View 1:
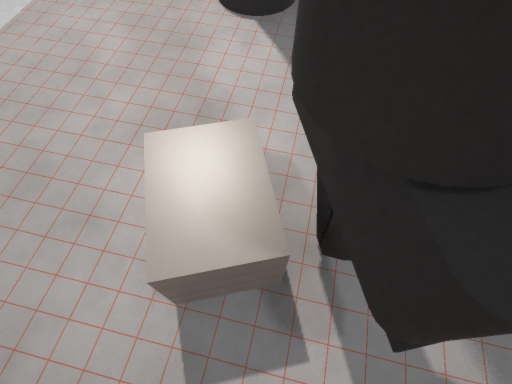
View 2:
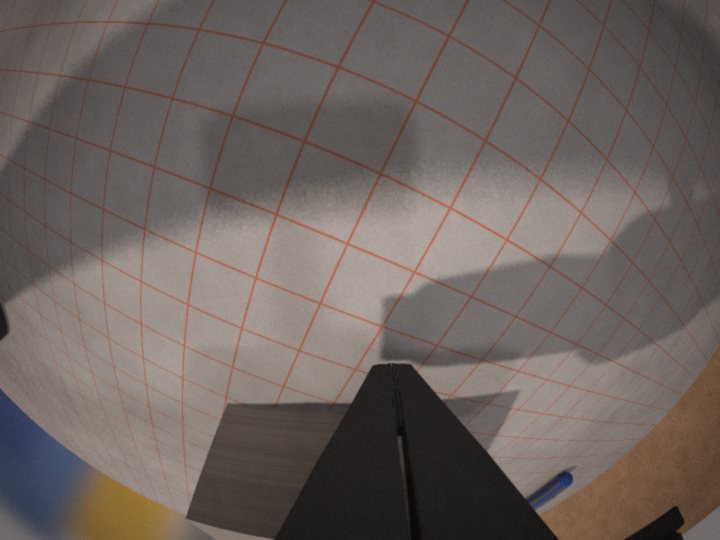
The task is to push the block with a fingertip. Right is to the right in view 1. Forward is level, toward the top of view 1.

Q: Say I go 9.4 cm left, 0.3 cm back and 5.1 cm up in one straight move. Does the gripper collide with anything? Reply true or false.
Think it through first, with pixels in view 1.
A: Path of the gripper's tip: (323, 245) to (142, 212)
Height above the table: 0.6 cm to 5.7 cm
After 3.0 cm, a finger hits the block at (288, 249).
Answer: true
